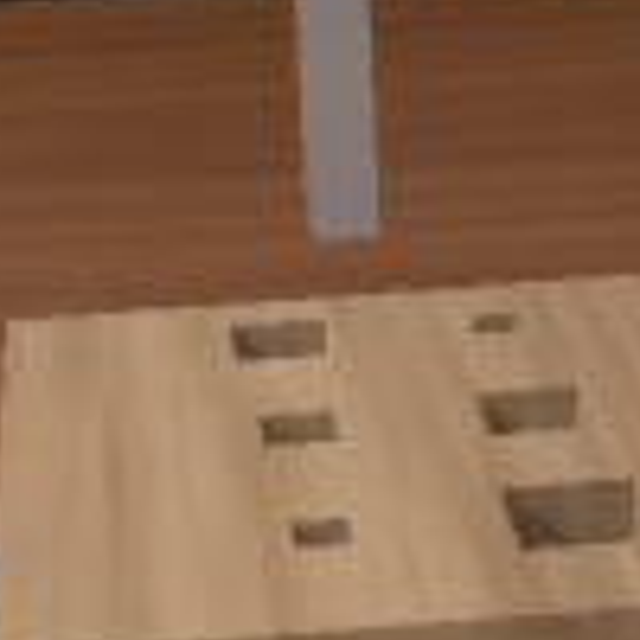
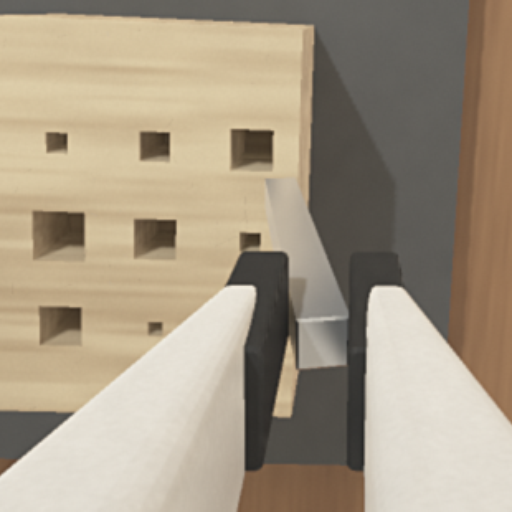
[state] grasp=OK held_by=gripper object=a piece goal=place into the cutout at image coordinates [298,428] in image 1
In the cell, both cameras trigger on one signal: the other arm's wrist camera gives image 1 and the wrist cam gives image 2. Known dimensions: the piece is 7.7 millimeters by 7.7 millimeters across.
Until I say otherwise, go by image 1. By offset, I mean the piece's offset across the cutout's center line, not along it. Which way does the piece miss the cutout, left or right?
right
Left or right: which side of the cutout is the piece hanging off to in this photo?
right
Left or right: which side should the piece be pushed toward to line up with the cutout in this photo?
left
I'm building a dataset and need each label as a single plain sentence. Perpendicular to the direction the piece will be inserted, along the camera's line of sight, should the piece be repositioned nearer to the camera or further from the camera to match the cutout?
It should be repositioned nearer to the camera.
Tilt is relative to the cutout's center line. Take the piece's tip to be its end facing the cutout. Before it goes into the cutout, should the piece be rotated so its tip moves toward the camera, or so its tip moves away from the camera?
It should be rotated so its tip moves away from the camera.
